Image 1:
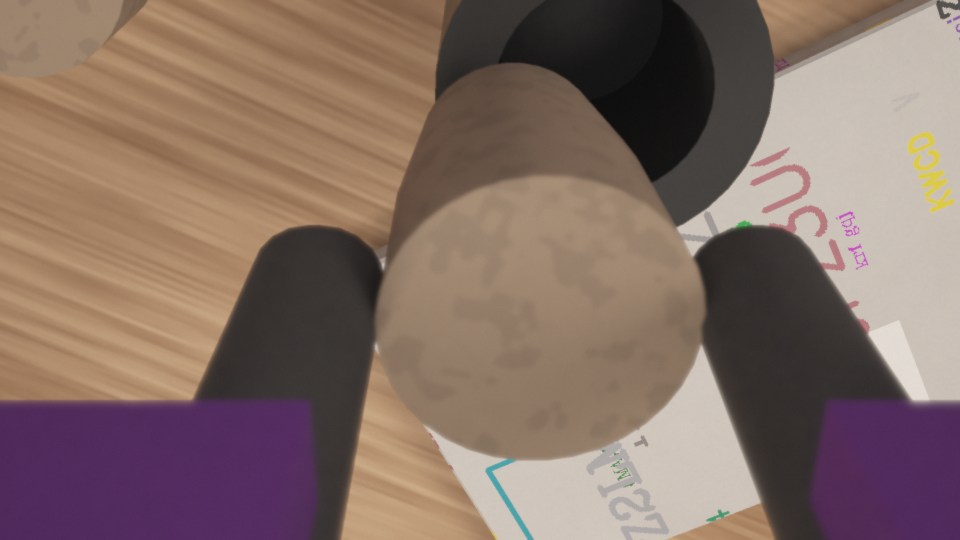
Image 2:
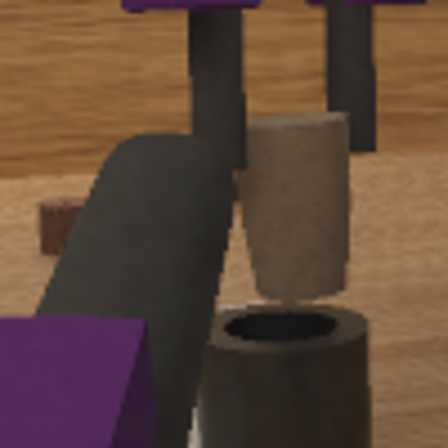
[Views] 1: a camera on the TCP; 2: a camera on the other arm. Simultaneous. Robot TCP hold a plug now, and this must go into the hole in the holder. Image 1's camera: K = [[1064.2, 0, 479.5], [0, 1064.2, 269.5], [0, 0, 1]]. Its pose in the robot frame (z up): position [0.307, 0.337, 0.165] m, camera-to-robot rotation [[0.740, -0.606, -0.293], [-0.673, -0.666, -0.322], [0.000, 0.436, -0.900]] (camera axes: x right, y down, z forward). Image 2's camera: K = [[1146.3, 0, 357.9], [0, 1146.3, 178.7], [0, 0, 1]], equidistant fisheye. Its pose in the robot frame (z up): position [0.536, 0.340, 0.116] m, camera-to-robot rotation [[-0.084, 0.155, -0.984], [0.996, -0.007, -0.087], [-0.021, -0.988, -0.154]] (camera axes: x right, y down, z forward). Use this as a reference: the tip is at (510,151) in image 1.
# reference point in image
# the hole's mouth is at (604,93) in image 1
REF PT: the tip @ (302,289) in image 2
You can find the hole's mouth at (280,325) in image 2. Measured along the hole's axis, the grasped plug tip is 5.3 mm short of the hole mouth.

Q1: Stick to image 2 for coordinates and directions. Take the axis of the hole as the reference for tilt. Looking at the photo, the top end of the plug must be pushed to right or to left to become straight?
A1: right

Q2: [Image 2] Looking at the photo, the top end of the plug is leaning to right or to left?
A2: left

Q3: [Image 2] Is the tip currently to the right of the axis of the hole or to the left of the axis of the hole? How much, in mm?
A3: right, 5.1 mm

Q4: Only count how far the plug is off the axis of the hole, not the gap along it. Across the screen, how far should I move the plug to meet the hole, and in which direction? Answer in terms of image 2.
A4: 5.1 mm to the left

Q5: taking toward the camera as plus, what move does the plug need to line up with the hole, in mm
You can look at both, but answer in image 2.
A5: +11.0 mm

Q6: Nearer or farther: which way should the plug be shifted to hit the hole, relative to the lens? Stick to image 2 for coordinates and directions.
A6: Nearer
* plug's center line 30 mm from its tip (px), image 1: (531,275)
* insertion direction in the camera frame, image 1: [0.00, -0.44, 0.90]
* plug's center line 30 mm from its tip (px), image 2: (291,160)
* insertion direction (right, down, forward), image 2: [0.02, 0.99, 0.15]
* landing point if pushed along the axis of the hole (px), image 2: (302,311)
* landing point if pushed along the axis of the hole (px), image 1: (509,136)
